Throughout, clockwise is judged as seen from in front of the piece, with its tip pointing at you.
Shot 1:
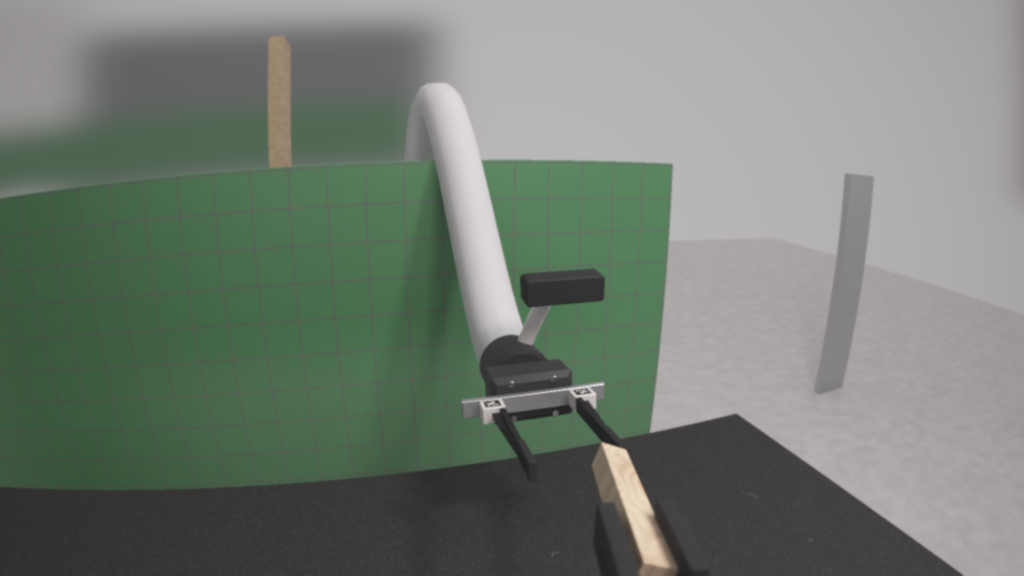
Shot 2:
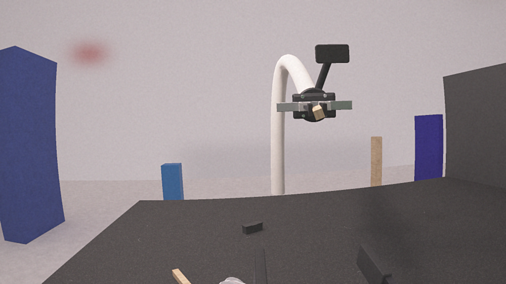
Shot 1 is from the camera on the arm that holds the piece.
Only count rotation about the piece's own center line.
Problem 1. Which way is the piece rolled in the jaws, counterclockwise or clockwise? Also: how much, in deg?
counterclockwise, 19°

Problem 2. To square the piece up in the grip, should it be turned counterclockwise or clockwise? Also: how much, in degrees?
clockwise, 19°
